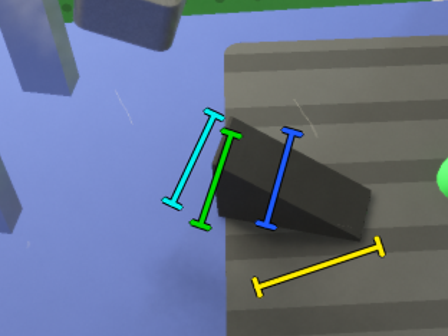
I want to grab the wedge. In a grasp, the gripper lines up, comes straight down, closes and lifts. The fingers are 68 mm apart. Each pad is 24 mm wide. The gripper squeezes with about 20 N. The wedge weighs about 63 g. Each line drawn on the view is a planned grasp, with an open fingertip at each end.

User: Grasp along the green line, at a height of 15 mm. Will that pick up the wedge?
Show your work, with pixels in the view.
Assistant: Open fingertips: [200, 225] and [231, 133]
Way in: clear.
The fingers overlap it by 30 mm from their tips.
Width at the pads: 34 mm
Once gripped, the pads press on it head-on.
Weight: about 63 g
Center of mass: [274, 184], 27 mm horizontally from the middle of where it's gripped
The pads can hold that.
Answer: Yes.
